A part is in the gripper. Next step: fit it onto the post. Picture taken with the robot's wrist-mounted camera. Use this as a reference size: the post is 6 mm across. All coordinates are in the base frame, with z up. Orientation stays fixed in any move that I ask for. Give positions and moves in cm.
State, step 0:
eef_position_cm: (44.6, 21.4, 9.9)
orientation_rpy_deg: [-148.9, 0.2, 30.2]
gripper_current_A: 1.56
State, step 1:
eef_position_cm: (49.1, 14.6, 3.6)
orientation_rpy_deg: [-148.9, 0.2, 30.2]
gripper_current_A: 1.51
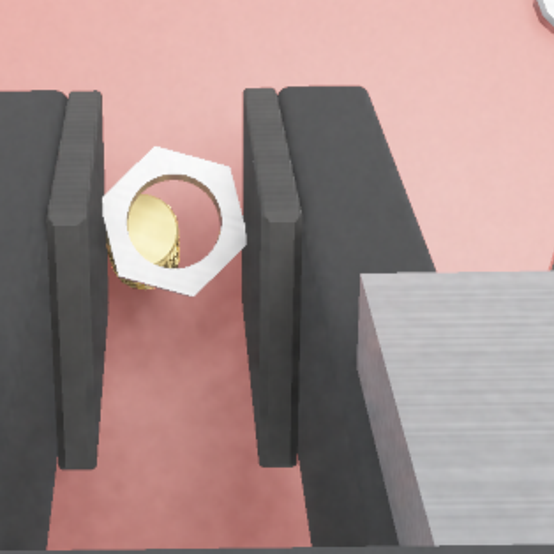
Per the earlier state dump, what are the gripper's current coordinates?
(49.1, 14.6, 3.6)
